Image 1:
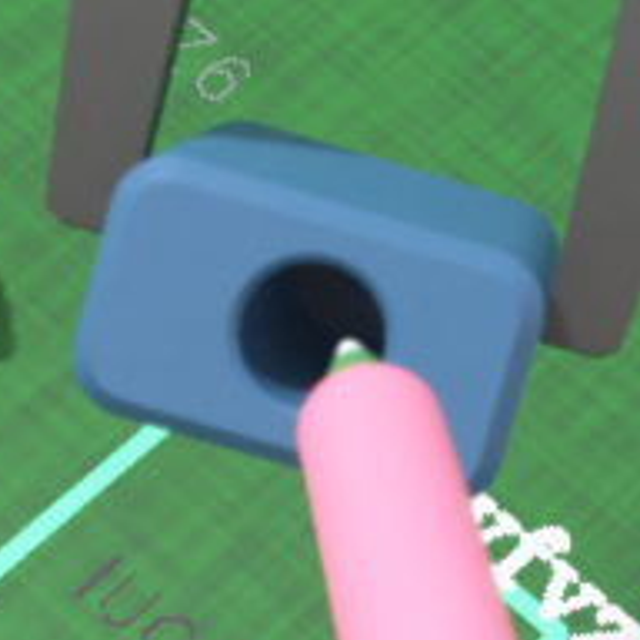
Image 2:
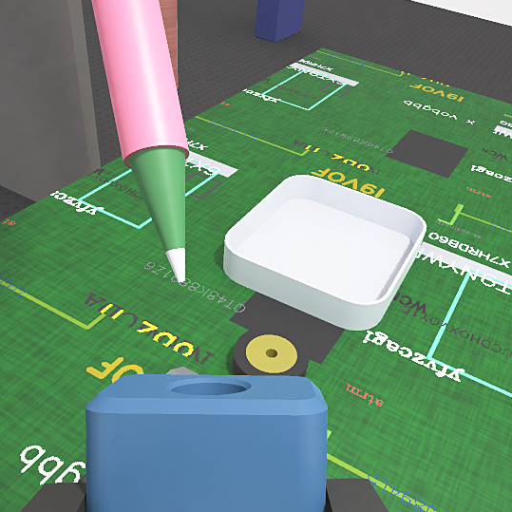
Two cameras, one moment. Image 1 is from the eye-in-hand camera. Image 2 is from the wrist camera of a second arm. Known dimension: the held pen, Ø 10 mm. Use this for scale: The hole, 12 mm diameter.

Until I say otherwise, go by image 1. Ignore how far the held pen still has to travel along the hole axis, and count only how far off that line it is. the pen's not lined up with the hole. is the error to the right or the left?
to the right
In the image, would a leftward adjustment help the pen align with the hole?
Yes
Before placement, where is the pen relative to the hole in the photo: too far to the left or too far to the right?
It's too far to the right.
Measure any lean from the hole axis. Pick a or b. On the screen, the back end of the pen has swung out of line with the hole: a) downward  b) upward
a
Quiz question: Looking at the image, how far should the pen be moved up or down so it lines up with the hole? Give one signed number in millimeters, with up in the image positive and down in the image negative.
-1 mm
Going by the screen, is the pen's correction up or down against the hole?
The correction is down on the screen.
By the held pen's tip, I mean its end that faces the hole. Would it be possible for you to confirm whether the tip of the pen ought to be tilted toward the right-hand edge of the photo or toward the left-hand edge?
It ought to be tilted toward the right-hand edge.
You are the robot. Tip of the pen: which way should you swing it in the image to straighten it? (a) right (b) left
a
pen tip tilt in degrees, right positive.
-10
